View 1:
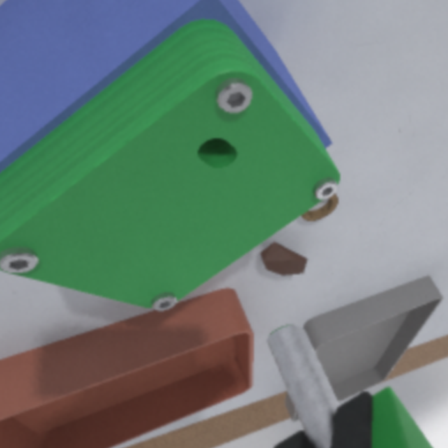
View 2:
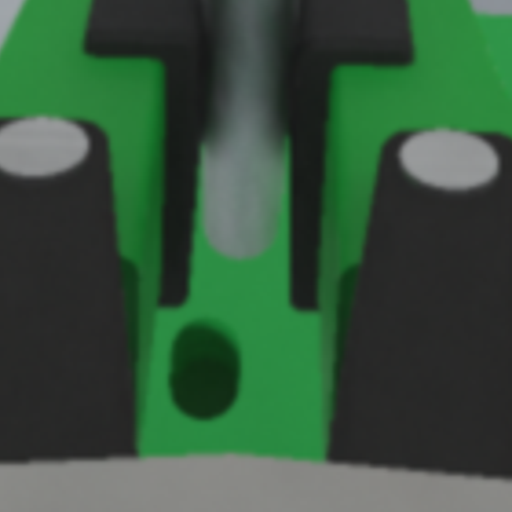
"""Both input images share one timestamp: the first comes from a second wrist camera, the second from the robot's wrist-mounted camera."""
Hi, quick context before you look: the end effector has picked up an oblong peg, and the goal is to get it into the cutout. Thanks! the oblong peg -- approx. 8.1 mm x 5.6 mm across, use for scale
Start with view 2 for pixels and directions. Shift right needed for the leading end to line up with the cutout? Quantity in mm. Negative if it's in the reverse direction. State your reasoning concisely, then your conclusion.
Leading end at (242, 204), cutout at (205, 368)
Gap along the axis ≈ 41.3 mm
Pushed straight in, it lands at (235, 369)
Its miss has a component of 30.4 px right
Scale that way ≈ 10.8 px/mm
Offset = 30.4 / 10.8 = 2.8 mm
Answer: -2.8
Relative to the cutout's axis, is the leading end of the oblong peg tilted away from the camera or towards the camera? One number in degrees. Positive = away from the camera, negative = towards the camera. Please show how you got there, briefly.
If it were straight, the oblong peg would be seen about 20° from end-on
It's seen about 19° from end-on
Its back end leans 20 - 19 = 1° towards the camera, so its leading end points away from the camera
Answer: 1
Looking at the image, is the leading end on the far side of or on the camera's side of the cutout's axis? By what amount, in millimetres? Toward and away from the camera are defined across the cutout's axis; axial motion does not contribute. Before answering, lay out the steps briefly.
View 2: leading end at (242, 204), cutout at (205, 368)
View 1: leading end at (285, 333), cutout at (217, 153)
Let g be the gap along the axis, d the offset away from view 2's camera, and s the offset to the right in view 2
s ≈ 2.8 mm
In view 2 it looks 11.0 mm out along the axis: 0.27 g + 0.96 d - 0.03 s = 11.0
In view 1 it looks 31.1 mm out along the axis: 0.74 g + 0.63 d + 0.24 s = 31.1
Solving: g = 41.1 mm, d = 0.0 mm
Answer: 0.0 mm
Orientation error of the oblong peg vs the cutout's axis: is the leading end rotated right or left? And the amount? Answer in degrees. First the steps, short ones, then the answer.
Leading end at (242, 204)
30 mm back along its center line: (250, 30)
If it were straight, that would be at (249, 21)
The difference has a component of 0.7 px right
At about 16.54 px/mm, that's 0.7 / 16.54 = 0.0 mm
Its back end leans asin(0.0 / 30) = 0° that way
Answer: 0°
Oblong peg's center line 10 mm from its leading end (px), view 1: (308, 386)
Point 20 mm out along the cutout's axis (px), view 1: (253, 228)
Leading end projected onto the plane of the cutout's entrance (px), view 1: (207, 161)
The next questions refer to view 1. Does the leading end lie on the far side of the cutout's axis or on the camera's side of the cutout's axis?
Far side
